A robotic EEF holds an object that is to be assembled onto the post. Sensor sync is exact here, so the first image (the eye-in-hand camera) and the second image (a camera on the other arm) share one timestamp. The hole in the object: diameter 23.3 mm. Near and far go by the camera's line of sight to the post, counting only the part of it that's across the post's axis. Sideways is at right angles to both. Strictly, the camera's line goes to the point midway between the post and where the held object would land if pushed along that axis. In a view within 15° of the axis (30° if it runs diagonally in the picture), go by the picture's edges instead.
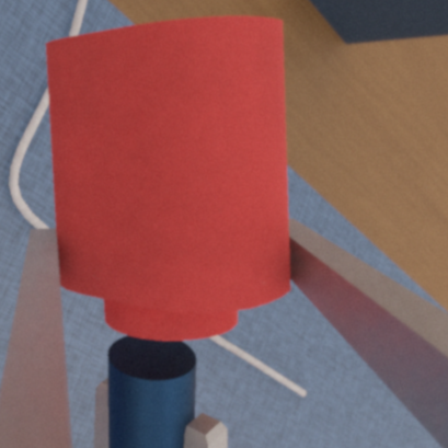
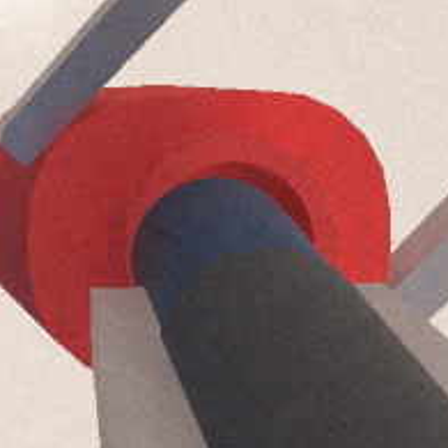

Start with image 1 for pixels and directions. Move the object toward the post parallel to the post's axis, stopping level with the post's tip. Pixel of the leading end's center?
(169, 359)
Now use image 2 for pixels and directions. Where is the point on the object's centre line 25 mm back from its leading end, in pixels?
(180, 224)
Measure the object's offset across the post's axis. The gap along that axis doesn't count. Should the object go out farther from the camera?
No
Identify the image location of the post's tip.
(214, 257)
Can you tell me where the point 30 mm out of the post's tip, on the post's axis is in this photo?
(183, 203)
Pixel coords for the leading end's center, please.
(232, 245)
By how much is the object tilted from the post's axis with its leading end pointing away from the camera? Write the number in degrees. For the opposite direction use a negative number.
-2
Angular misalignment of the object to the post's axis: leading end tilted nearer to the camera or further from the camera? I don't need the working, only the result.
nearer
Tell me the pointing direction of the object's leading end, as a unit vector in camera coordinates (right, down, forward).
[0.10, 0.06, -0.99]
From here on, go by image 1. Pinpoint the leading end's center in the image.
(169, 319)
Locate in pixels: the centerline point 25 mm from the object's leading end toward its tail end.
(165, 216)
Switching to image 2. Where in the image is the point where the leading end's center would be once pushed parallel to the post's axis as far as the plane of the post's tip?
(246, 267)
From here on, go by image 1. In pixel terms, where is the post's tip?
(151, 355)
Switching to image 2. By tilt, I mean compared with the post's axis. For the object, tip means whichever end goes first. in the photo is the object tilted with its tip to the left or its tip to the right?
right
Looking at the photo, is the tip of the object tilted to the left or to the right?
To the right.
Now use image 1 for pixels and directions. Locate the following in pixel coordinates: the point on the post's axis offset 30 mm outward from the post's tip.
(152, 242)
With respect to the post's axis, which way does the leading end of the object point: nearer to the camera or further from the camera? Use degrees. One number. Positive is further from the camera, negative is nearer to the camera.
-11
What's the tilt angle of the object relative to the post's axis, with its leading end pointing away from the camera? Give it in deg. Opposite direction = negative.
-11
